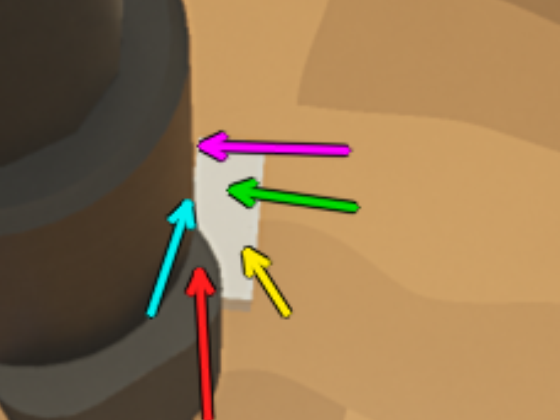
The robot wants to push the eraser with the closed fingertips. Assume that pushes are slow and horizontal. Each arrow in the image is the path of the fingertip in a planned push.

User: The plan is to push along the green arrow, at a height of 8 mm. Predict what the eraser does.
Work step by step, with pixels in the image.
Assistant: The push goes from (354, 207) to (232, 190).
In the image, it goes mostly left.
The center of mass is at (224, 223).
The push's line passes above the center of mass.
Pushing left, above the center of mass, turns it counterclockwise.
Answer: It slides, and turns counterclockwise by about 25° (seen from above).
